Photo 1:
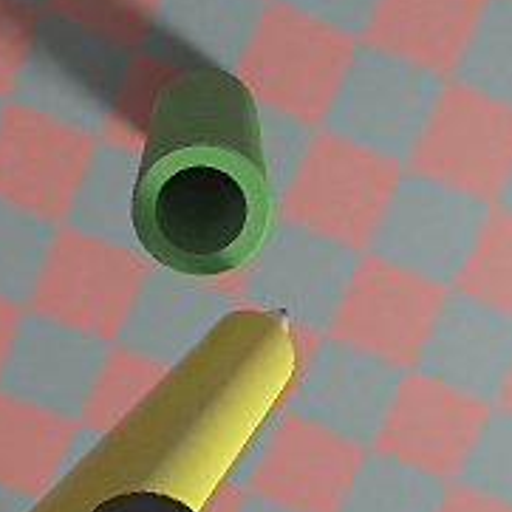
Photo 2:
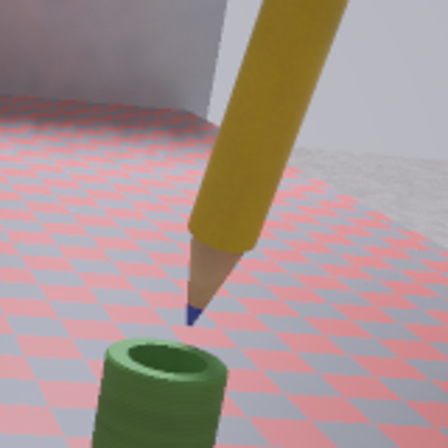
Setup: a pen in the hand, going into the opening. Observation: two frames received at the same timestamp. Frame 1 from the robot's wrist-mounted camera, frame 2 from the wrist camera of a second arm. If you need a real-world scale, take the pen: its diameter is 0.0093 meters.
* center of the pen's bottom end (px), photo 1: (283, 312)
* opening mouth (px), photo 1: (200, 210)
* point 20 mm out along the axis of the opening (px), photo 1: (198, 272)
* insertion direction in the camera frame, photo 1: [0.00, -0.22, 0.98]
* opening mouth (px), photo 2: (167, 358)
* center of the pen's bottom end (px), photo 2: (189, 324)
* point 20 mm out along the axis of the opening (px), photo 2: (193, 208)
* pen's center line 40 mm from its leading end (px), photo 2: (283, 62)
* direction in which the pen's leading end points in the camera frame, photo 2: [-0.16, 0.81, 0.56]
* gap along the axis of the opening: 0 mm
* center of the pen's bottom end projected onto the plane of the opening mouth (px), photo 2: (188, 326)
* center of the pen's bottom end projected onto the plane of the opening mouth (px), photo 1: (283, 311)

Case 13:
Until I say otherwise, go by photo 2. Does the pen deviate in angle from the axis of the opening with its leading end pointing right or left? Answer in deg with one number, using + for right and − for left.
-8

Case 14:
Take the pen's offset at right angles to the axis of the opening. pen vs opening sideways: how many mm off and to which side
2 mm, right

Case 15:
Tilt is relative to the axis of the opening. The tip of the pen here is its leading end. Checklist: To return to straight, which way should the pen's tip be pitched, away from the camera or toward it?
The tip should be pitched 15° toward the camera.

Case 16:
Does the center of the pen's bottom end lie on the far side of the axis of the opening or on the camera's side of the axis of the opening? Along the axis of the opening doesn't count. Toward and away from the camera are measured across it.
far side

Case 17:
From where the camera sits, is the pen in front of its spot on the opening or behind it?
behind

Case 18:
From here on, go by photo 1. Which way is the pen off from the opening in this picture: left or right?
right

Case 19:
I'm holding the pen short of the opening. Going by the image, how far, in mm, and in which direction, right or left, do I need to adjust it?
9 mm, left

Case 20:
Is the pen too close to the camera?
No.

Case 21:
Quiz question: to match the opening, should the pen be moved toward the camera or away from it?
Toward it
